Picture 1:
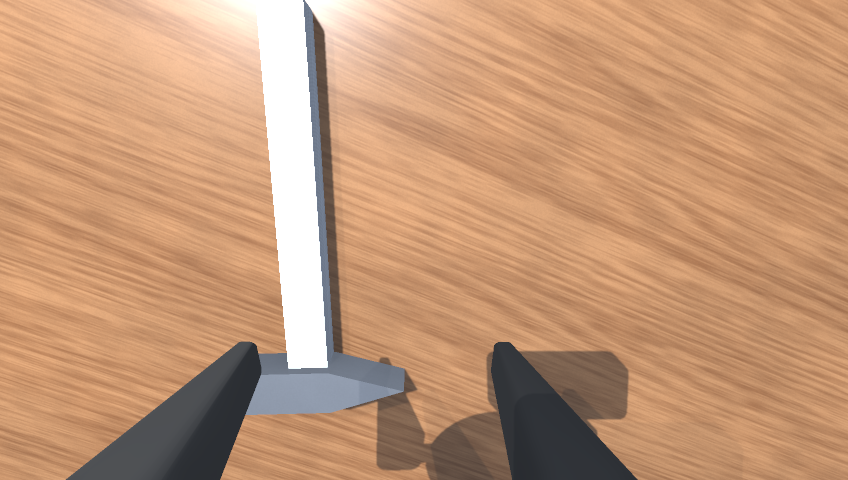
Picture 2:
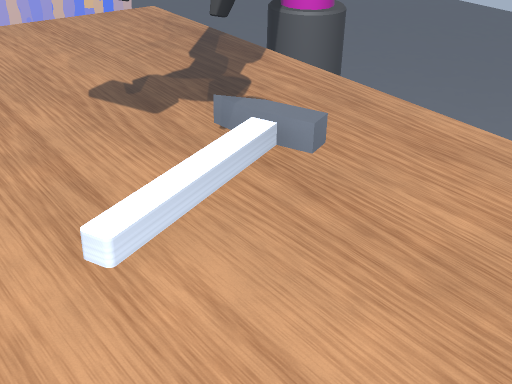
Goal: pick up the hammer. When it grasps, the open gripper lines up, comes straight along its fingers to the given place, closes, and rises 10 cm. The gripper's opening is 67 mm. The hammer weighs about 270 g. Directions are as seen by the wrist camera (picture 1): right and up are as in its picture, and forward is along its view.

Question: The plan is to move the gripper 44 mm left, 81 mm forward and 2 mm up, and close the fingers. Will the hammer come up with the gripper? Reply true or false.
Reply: true

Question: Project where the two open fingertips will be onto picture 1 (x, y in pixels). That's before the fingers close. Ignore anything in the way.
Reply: [235, 304] and [373, 305]

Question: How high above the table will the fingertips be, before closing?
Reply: 12 mm

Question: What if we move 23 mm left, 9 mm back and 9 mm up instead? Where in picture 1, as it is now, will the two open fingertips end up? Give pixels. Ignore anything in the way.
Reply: [159, 333] and [412, 333]

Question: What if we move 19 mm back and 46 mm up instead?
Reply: [226, 189] and [505, 192]
